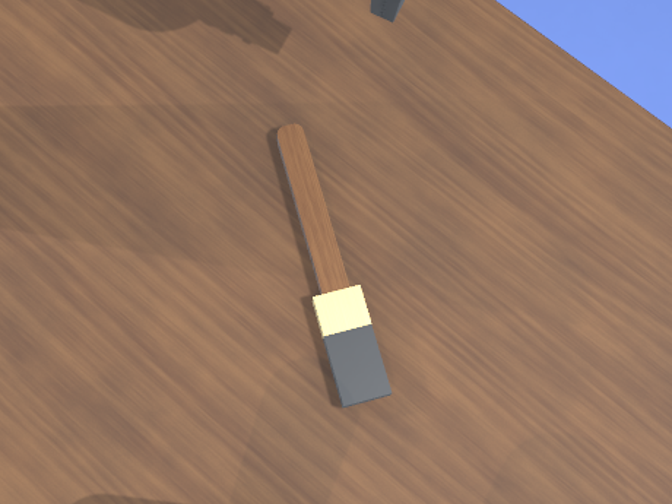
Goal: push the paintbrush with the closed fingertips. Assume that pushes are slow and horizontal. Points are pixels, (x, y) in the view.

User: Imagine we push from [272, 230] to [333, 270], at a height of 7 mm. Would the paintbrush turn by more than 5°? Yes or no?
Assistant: Yes
